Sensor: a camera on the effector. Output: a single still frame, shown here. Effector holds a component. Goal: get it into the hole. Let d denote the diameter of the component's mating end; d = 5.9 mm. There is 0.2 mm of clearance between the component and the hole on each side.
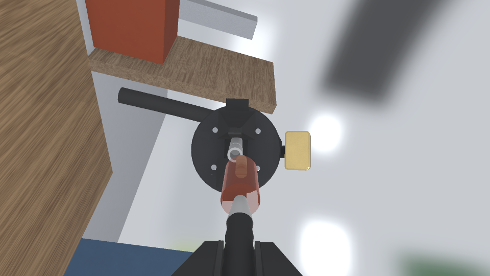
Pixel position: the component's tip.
[241, 159]

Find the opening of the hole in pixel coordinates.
[235, 154]

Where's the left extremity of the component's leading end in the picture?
[236, 159]

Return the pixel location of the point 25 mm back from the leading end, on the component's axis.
[240, 181]

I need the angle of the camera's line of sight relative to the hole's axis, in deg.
13.0 deg

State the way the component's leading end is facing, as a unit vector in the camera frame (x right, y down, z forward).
[0.00, -0.32, 0.95]

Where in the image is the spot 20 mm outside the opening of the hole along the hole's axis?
[233, 163]

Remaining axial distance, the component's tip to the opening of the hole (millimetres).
Can't tell exactly from nearly end-on: about 2 to 18 mm. A look from the side would settle it.

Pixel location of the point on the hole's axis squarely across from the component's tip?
[234, 159]

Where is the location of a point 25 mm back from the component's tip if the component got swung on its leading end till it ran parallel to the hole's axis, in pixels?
[241, 173]

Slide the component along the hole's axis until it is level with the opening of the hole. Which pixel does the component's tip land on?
[241, 154]

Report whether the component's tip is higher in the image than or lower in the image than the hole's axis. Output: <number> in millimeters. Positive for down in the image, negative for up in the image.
-0.1

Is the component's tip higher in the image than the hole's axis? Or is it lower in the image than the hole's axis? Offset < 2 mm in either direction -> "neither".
neither

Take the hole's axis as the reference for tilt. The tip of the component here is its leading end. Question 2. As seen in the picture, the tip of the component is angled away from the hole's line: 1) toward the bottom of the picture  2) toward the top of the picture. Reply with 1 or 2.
2
